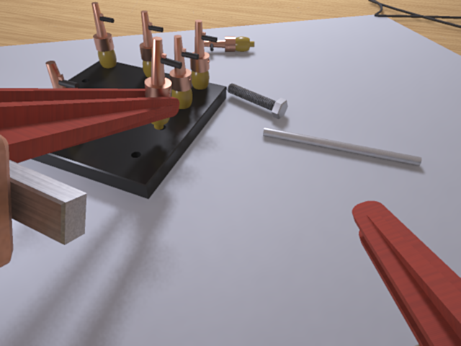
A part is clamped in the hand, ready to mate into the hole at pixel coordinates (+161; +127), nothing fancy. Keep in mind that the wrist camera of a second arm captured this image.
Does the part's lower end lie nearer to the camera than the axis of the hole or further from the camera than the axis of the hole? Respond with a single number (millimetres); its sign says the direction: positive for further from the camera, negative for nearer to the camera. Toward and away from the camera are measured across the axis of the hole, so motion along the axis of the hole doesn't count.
-10.7

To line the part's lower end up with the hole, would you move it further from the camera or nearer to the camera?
Further

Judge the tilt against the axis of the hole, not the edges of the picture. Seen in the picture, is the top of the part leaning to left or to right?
right

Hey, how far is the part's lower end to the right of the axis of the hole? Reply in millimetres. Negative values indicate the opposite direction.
-1.6

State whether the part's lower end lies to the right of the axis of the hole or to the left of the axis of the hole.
Left

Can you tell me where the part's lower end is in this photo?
[158, 127]

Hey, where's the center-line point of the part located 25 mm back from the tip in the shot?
[158, 88]

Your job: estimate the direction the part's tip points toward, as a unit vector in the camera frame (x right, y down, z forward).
[-0.12, 0.74, 0.67]

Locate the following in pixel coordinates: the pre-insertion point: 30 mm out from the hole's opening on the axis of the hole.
[155, 83]

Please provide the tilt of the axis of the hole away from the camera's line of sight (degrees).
55

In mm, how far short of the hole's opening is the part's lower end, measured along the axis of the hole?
8.0 mm
